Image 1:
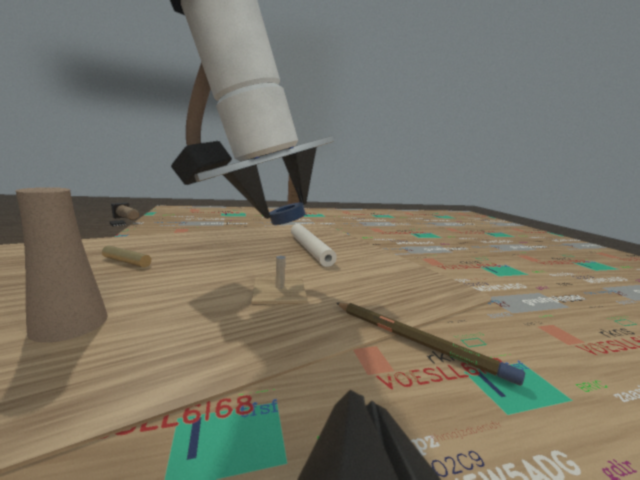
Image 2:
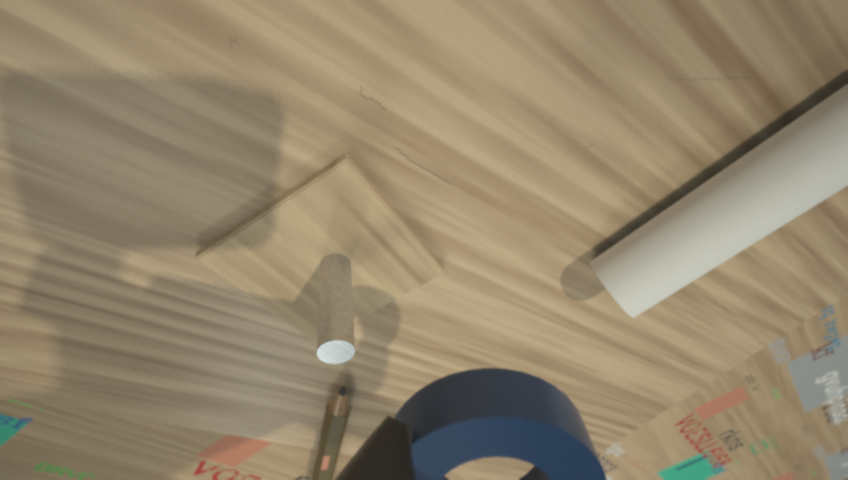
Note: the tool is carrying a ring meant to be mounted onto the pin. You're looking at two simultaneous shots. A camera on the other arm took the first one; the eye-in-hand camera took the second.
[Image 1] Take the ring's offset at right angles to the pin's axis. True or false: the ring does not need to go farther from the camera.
True

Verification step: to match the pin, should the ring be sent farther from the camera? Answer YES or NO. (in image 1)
NO

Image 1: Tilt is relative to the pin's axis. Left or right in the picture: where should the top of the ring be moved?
Right

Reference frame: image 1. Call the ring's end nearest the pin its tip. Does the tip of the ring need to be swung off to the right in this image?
No.

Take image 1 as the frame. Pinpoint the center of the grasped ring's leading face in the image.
[288, 218]

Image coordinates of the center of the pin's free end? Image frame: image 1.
[280, 257]

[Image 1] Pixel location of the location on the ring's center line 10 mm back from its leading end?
[285, 209]

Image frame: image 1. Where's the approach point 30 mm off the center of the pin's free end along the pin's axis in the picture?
[281, 225]

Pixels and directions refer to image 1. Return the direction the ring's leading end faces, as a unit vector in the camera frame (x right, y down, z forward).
[0.27, 0.92, 0.30]

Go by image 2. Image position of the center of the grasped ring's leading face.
[485, 447]

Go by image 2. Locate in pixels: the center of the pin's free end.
[336, 352]

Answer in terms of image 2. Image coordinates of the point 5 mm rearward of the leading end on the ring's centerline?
[489, 472]

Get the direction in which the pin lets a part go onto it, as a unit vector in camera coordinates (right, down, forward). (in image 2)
[-0.16, -0.62, 0.77]

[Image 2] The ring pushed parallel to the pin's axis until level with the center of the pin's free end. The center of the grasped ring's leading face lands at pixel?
[451, 316]

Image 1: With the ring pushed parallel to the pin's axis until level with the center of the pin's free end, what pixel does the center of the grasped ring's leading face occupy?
[287, 248]

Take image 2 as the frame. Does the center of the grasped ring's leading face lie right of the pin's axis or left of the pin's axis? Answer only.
right

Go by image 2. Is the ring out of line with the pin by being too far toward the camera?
Yes

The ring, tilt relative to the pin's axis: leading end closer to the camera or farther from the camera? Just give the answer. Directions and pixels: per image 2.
farther

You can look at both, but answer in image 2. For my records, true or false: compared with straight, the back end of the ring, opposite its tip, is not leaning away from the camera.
True
